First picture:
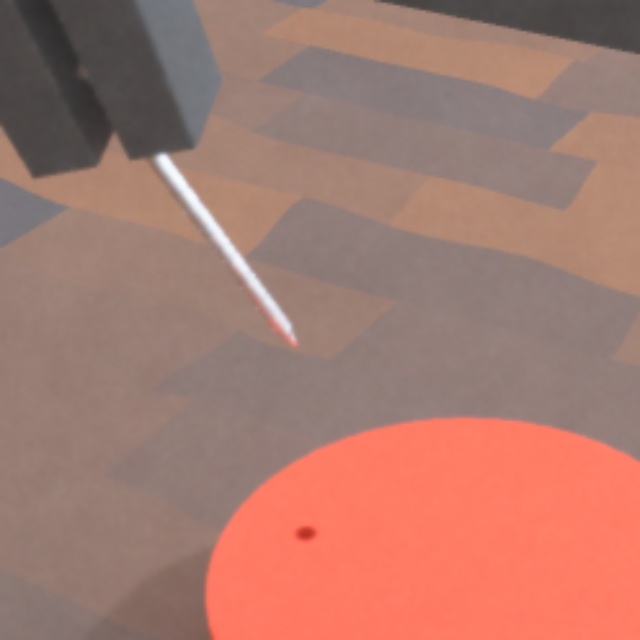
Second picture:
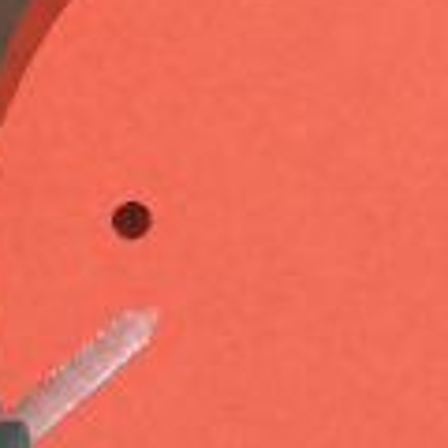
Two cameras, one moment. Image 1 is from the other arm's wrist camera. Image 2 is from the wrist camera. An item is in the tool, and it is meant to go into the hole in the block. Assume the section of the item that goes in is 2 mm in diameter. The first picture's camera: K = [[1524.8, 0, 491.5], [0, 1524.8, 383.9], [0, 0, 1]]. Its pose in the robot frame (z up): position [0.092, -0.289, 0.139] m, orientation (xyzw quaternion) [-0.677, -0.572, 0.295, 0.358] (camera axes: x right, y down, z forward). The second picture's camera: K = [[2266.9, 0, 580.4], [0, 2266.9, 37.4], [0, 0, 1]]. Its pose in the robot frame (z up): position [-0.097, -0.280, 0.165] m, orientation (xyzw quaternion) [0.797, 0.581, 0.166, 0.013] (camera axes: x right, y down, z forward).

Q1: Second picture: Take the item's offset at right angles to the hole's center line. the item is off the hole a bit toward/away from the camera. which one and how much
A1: toward, 2.6 mm
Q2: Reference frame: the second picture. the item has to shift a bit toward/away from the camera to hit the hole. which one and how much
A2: away, 2.6 mm
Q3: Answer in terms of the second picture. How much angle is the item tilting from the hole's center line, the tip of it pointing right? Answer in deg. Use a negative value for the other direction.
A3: 29
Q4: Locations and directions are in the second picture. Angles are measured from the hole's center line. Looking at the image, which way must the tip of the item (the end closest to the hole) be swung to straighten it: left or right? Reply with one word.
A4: left
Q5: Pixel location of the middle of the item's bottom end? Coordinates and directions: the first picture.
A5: (296, 347)
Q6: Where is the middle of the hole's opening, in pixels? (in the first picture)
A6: (305, 533)
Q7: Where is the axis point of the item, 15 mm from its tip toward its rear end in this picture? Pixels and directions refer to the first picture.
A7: (221, 245)
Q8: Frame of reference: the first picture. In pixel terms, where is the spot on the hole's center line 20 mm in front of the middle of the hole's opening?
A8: (295, 399)
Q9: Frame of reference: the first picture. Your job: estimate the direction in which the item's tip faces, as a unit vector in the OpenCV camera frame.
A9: [0.48, 0.72, 0.49]
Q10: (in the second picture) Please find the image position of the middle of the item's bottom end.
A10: (157, 307)
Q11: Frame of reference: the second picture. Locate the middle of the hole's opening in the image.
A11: (131, 221)
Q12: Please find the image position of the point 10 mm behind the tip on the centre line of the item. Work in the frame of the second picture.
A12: (74, 379)
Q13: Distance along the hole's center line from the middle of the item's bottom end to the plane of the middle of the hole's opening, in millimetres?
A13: 25.4 mm
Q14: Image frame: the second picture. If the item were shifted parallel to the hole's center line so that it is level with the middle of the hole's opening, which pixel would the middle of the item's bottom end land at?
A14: (129, 182)
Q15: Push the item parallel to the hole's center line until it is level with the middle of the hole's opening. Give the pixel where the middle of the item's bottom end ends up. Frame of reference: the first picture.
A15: (309, 519)
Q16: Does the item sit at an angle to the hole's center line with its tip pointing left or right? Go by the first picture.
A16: Right
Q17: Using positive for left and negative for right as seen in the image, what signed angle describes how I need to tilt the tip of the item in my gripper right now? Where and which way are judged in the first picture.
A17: 29°
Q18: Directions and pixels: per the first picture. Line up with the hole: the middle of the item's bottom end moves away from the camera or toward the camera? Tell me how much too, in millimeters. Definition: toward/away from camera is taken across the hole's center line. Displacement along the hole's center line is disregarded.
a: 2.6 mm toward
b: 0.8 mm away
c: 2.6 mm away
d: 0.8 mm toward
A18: a
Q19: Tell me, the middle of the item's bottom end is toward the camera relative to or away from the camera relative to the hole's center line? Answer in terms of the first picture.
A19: Away
